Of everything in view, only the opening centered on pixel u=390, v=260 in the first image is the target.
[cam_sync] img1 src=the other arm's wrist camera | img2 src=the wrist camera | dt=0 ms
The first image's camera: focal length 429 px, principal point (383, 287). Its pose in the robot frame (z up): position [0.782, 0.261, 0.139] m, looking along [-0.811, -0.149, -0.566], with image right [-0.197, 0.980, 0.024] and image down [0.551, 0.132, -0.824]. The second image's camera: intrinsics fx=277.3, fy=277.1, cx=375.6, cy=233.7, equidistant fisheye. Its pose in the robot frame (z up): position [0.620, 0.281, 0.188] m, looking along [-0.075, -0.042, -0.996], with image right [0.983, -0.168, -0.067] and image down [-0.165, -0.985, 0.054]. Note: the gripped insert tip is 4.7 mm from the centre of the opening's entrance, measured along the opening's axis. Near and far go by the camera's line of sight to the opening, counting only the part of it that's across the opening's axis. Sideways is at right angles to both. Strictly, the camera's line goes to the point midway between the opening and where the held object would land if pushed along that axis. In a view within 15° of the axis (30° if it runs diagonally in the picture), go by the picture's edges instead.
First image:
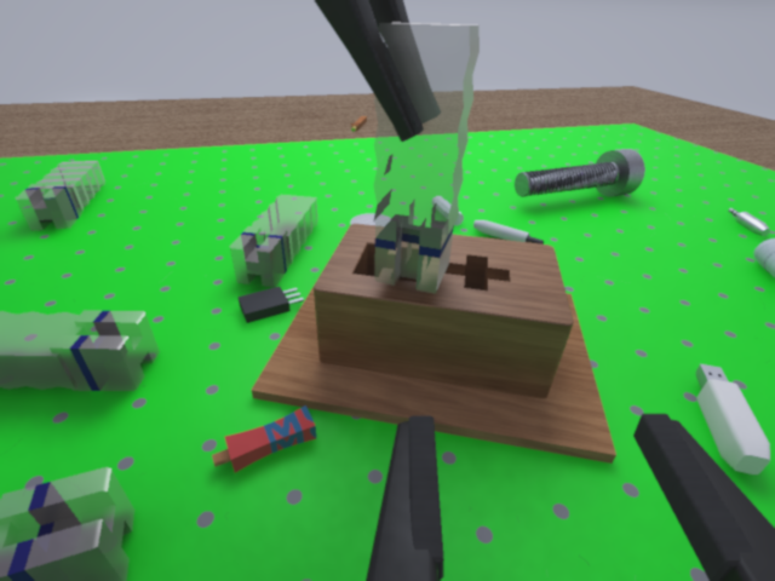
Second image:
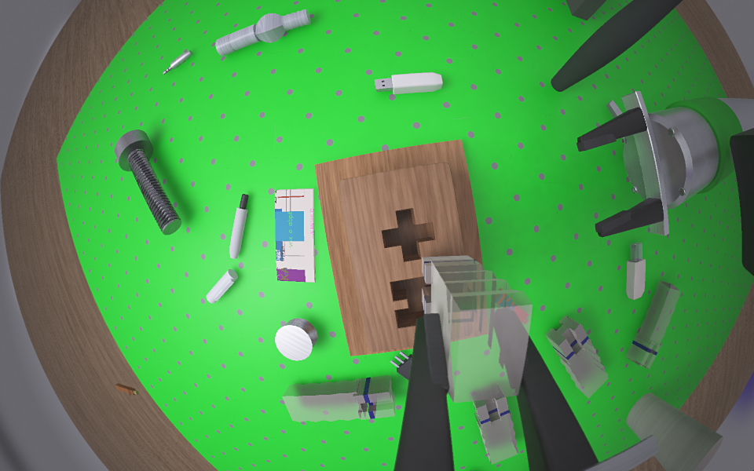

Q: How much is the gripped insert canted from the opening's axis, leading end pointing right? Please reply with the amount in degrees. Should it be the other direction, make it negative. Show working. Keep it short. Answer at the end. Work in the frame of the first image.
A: Leading end at (413, 273)
50 mm back along its center line: (422, 143)
If it were straight, that would be at (423, 144)
The difference has a component of 0.7 px left
At about 3.04 px/mm, that's 0.7 / 3.04 = 0.2 mm
Its rear end leans asin(0.2 / 50) = 0° that way
So: 0
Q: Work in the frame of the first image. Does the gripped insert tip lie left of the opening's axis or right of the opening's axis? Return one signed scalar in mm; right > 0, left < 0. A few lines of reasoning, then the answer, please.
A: Leading end at (413, 273), opening at (390, 260)
Gap along the axis ≈ 4.7 mm
Pushed straight in, it lands at (412, 283)
Its miss has a component of 23.0 px right
Scale that way ≈ 2.41 px/mm
Offset = 23.0 / 2.41 = 9.5 mm
So: 9.5
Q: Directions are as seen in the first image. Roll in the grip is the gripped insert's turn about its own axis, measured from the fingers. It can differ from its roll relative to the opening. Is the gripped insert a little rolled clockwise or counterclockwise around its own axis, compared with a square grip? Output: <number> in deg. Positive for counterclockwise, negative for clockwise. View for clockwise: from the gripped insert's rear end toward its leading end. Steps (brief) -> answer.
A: Across its leading end, its midline runs from (386, 268) to (441, 278)
Square in the fingers, that would run from (386, 268) to (441, 278)
So it's rolled about 0°
So: 0
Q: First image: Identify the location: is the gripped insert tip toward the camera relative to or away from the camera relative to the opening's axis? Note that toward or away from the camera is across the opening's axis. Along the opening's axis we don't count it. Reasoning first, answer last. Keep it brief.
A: The first image: leading end at (413, 273), opening at (390, 260)
The second image: leading end at (444, 278), opening at (418, 302)
Let g be the gap along the axis, d the offset away from the first image's camera, and s the offset to the right in the first image
s ≈ 9.6 mm
In the first image it looks -4.5 mm out along the axis: 0.86 g + 0.51 d - 0.02 s = -4.5
In the second image it looks 16.2 mm across the axis (right is positive): -1.0 d - 0.01 s = 16.2
Solving: g = 4.7 mm, d = -16.3 mm
So: Toward
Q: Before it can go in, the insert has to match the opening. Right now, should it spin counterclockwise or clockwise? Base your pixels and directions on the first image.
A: counterclockwise
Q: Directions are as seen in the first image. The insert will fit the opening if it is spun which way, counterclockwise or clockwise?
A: counterclockwise
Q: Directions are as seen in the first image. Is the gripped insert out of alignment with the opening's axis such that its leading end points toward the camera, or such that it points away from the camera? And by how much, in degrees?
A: Toward, 2 deg
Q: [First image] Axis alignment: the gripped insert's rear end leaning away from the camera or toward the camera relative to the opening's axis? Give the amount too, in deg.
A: Away, 2 deg
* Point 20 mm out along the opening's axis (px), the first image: (392, 218)
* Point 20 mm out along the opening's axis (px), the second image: (422, 314)
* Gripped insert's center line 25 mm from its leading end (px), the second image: (452, 291)
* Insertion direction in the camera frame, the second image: [0.07, -0.05, 1.00]
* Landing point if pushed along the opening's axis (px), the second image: (443, 276)
